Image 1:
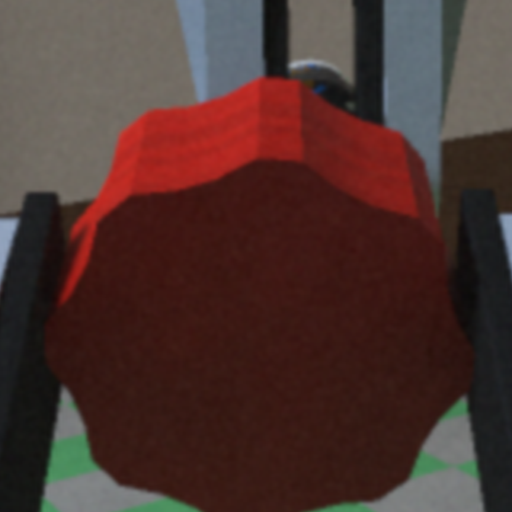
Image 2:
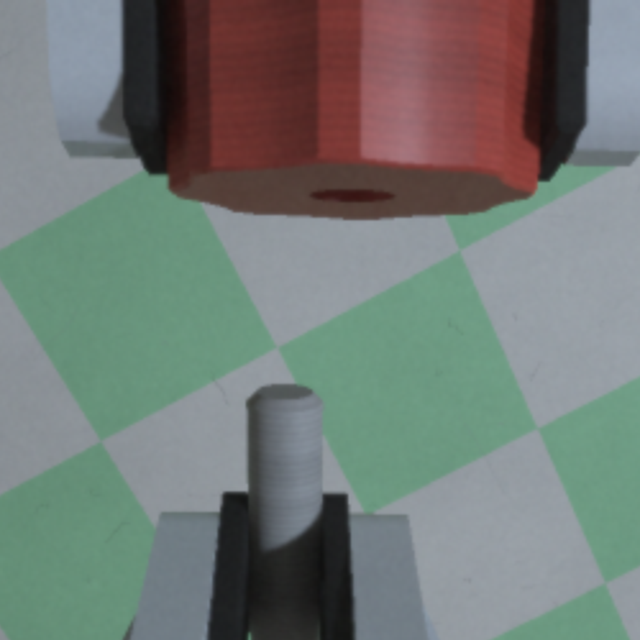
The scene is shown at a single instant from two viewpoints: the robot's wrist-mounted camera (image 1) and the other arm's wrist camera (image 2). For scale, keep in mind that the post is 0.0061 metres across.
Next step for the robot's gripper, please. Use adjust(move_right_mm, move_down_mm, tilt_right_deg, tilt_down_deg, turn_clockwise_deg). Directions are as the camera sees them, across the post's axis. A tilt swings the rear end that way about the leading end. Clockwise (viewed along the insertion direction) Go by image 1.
adjust(4.9, -0.3, 0, -15, 0)
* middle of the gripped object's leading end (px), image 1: (264, 256)
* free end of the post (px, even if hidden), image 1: (328, 218)
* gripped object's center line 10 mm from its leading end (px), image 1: (262, 324)
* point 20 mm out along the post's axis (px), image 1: (335, 265)
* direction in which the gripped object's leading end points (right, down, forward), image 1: [-0.06, -0.48, 0.87]
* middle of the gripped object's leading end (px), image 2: (352, 195)
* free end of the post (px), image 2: (284, 391)
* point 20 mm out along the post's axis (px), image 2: (284, 114)
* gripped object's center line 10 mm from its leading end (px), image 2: (353, 48)
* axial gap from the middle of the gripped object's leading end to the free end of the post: 14.6 mm
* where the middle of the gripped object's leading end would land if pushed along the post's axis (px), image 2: (347, 391)
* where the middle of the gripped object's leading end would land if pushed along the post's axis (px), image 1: (267, 223)
